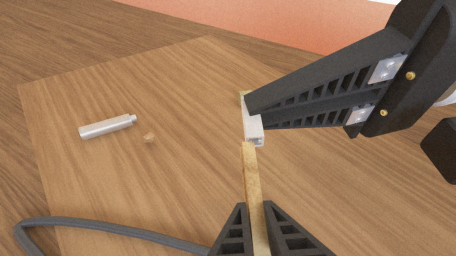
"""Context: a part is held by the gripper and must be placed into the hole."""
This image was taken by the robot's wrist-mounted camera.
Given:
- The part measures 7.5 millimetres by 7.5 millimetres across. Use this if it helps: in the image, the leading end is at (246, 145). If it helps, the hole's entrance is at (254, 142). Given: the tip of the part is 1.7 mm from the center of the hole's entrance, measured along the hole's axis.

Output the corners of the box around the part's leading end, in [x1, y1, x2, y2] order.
[239, 141, 253, 149]

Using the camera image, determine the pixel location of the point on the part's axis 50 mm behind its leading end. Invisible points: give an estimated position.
(257, 231)

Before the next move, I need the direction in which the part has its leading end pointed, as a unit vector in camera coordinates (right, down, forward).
[-0.05, -0.78, 0.62]

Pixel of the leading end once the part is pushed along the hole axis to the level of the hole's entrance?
(246, 143)

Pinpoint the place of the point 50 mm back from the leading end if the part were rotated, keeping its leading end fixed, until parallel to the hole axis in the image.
(257, 232)

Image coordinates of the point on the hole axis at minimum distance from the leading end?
(255, 144)
